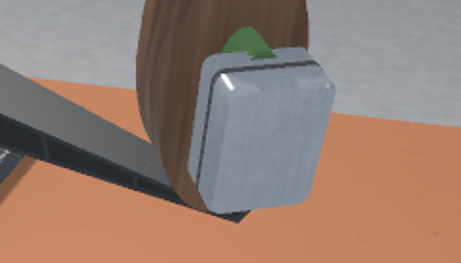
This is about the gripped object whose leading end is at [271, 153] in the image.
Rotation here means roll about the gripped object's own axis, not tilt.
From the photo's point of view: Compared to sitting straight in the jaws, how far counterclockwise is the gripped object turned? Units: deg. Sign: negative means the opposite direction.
-12
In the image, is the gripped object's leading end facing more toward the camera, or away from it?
Toward
